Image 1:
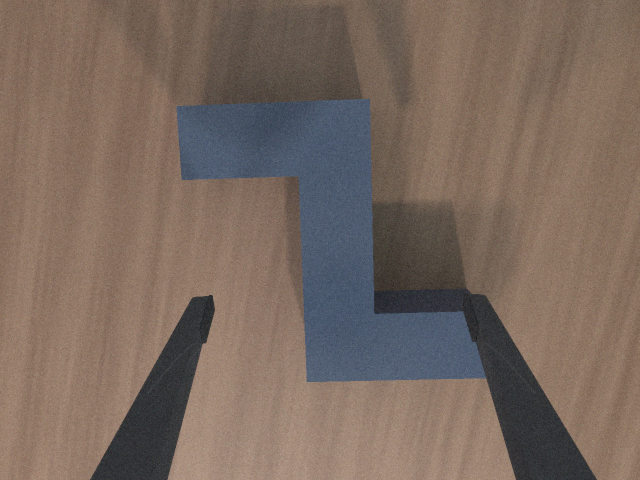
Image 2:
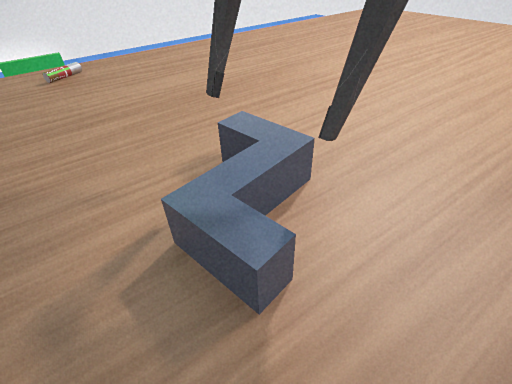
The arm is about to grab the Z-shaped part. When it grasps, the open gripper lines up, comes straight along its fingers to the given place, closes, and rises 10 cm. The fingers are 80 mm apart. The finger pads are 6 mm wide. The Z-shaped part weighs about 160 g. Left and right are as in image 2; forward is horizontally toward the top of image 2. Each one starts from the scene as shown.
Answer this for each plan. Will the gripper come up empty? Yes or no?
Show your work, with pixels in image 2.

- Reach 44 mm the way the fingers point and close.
Open fingertips: (201, 162) and (293, 215)
Their height above the table: 22 mm
Way in: clear.
The fingers overlap it by 16 mm from their tips.
Width at the pads: 25 mm
Once gripped, the pads press on it head-on.
Weight: about 160 g
Center of mass: (248, 187)
The pads can hold that.
Answer: No

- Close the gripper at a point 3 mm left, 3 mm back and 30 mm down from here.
Open fingertips: (216, 140) and (311, 188)
Their height above the table: 32 mm
Way in: clear.
The fingers overlap it by 4 mm from their tips.
Width at the pads: 25 mm
Once gripped, the pads press on it head-on.
Weight: about 160 g
Center of mass: (248, 187)
The pads can hold that.
Answer: No

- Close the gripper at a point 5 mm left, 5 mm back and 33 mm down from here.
Open fingertips: (212, 146) and (306, 195)
Their height above the table: 29 mm
Way in: clear.
The fingers overlap it by 8 mm from their tips.
Width at the pads: 25 mm
Once gripped, the pads press on it head-on.
Weight: about 160 g
Center of mass: (248, 187)
The pads can hold that.
Answer: No

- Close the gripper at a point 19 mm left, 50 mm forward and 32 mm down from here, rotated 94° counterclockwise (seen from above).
Open fingertips: (198, 148) and (268, 108)
Their height above the table: 29 mm
Way in: clear.
The fingers overlap it by 8 mm from their tips.
Width at the pads: 26 mm
Once gripped, the pads press on it head-on.
Weight: about 160 g
Center of mass: (248, 187)
The pads can hold that.
Answer: No

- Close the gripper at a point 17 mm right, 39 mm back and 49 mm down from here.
Open fingertips: (244, 194) and (357, 262)
Their height above the table: 13 mm
Way in: a finger hits the Z-shaped part at (256, 156).
Answer: Yes

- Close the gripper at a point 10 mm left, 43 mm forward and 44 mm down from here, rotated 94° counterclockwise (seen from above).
Open fingertips: (212, 168) and (279, 124)
Their height above the table: 18 mm
Way in: clear.
The fingers overlap it by 21 mm from their tips.
Width at the pads: 26 mm
Once gripped, the pads press on it head-on.
Weight: about 160 g
Center of mass: (248, 187)
The pads can hold that.
Answer: No

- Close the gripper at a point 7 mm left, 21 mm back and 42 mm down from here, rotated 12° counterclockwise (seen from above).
Open fingertips: (200, 175) and (313, 218)
Their height above the table: 20 mm
Way in: clear.
The fingers overlap it by 18 mm from their tips.
Width at the pads: 27 mm
Once gripped, the pads press on it about 5° from head-on.
Weight: about 160 g
Center of mass: (248, 187)
The pads can hold that.
Answer: No
